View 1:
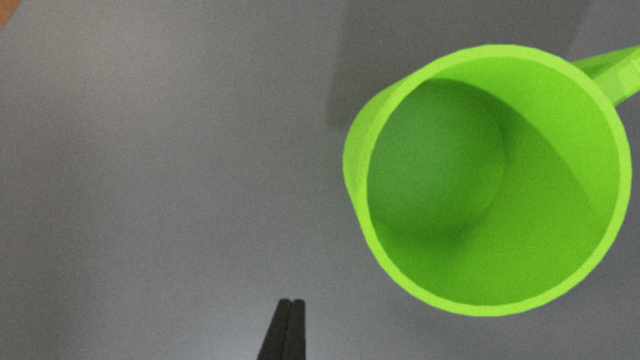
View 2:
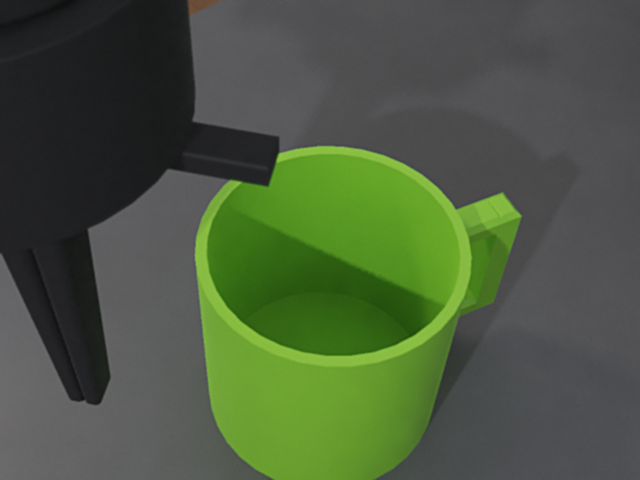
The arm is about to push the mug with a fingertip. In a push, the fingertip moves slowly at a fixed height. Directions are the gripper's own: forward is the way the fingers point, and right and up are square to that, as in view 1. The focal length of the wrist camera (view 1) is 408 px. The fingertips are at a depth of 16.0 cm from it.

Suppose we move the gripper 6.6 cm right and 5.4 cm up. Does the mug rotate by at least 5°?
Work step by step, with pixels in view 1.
The push goes from (292, 310) to (471, 181).
In view 1, it goes mostly right.
The center of mass is at (456, 161). Projected to the push's height, it's at (481, 168).
The push's line passes through the center of mass.
Pushing right, through the center of mass, slides it with almost no turn.
Answer: No.

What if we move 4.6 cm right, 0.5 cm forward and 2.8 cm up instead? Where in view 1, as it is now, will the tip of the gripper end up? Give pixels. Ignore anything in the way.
(411, 242)

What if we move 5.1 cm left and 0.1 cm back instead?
(160, 307)

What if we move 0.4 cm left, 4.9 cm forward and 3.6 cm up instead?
(292, 196)

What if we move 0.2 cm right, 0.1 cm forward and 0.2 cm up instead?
(298, 305)

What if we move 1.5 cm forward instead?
(294, 295)
